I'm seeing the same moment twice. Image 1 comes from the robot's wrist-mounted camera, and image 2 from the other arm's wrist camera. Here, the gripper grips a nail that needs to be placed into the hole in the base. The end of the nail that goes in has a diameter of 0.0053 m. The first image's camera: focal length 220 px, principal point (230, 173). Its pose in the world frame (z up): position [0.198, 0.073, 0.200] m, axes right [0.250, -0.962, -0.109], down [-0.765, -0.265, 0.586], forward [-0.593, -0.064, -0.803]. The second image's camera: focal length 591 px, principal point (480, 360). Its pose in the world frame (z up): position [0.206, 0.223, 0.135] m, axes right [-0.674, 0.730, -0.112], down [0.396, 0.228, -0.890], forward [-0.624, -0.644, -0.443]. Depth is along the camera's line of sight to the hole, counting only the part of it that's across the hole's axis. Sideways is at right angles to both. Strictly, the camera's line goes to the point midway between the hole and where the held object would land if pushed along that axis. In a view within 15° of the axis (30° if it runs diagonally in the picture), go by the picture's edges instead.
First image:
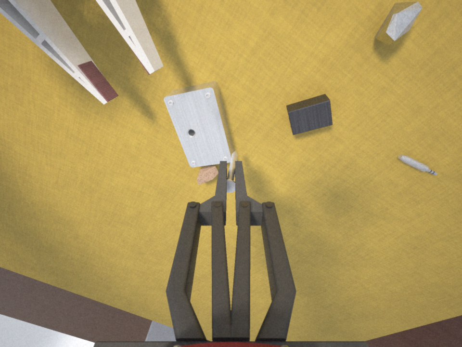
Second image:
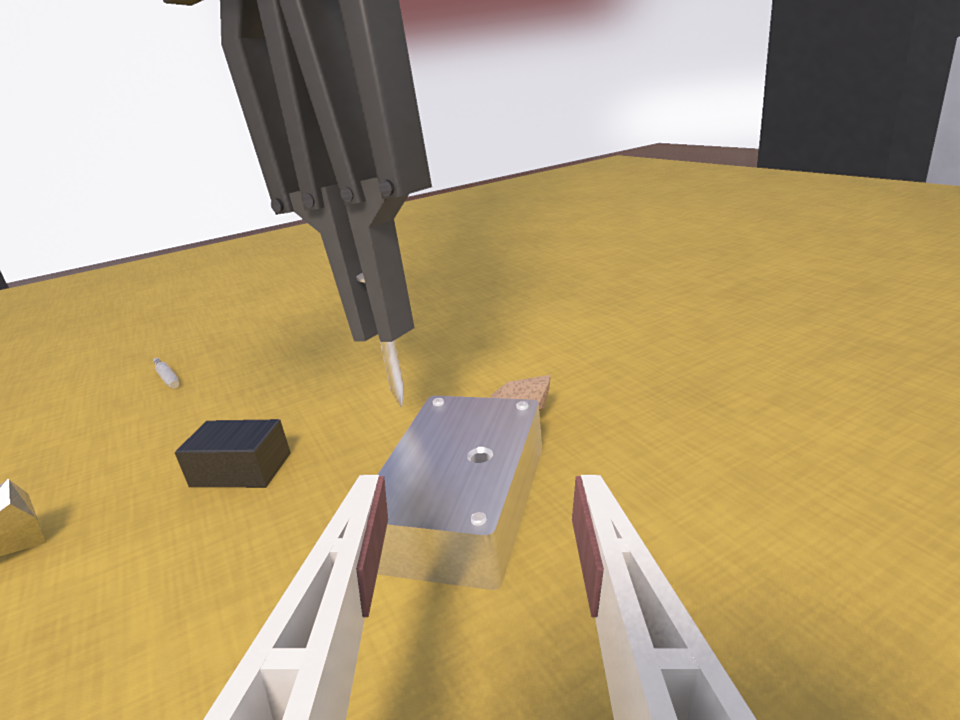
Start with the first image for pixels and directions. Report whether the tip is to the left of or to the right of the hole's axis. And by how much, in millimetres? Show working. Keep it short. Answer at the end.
Tip at (235, 150), hole at (191, 133)
Gap along the axis ≈ 2.8 mm
Pushed straight in, it lands at (235, 149)
Its miss has a component of 47.4 px to the right
Scale that way ≈ 1.09 px/mm
Offset = 47.4 / 1.09 = 43.5 mm
Answer: Right, 43.5 mm

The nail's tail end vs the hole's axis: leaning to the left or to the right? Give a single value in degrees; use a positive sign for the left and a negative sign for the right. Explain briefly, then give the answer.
Tip at (235, 150)
50 mm back along its center line: (229, 184)
If it were straight, that would be at (229, 184)
The difference has a component of 0.2 px to the left
At about 1.33 px/mm, that's 0.2 / 1.33 = 0.2 mm
Its tail end leans asin(0.2 / 50) = 0° that way
Answer: 0
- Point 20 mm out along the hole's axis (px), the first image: (185, 143)
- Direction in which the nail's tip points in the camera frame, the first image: [0.11, -0.58, 0.81]
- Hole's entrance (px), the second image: (480, 455)
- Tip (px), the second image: (400, 406)
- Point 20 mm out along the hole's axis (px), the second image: (472, 403)
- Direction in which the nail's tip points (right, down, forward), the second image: [0.11, 0.89, 0.45]
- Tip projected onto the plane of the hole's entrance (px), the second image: (402, 412)

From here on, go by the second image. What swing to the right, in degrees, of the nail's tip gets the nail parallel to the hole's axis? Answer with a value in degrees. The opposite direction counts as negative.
0
